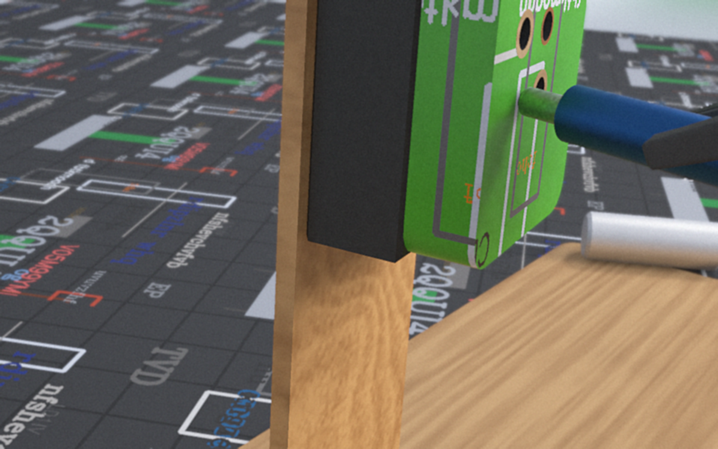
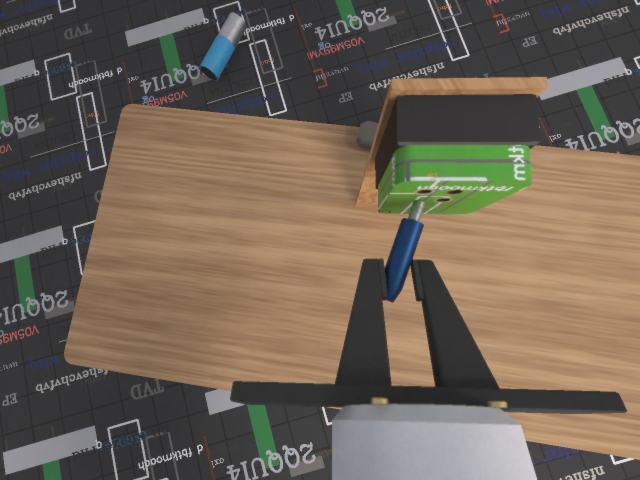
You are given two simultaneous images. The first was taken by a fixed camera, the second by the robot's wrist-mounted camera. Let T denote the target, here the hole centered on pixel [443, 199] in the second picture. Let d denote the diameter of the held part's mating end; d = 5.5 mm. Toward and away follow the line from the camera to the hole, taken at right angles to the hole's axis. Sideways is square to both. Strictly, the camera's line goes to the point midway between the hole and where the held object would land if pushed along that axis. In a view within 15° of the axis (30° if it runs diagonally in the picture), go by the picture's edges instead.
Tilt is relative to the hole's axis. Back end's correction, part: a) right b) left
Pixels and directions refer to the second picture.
a
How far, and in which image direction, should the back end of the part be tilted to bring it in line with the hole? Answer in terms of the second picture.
18.3° to the right
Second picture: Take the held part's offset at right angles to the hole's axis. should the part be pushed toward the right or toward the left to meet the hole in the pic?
toward the right
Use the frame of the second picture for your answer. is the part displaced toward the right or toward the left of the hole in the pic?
toward the left
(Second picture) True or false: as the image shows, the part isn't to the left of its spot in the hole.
False
